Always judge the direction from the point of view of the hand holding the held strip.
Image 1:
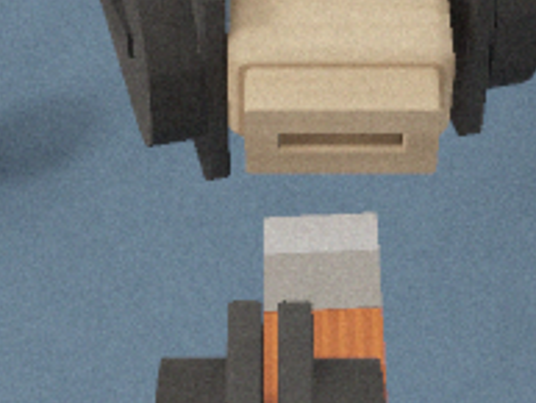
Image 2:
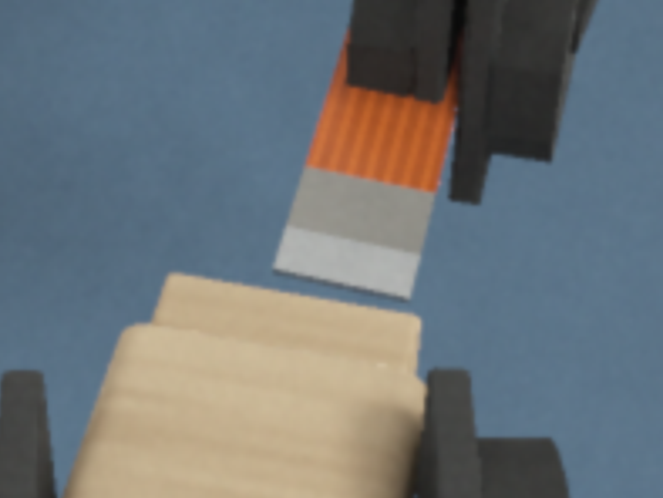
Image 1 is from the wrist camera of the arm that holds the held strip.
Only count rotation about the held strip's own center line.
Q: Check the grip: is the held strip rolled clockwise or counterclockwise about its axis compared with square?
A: counterclockwise
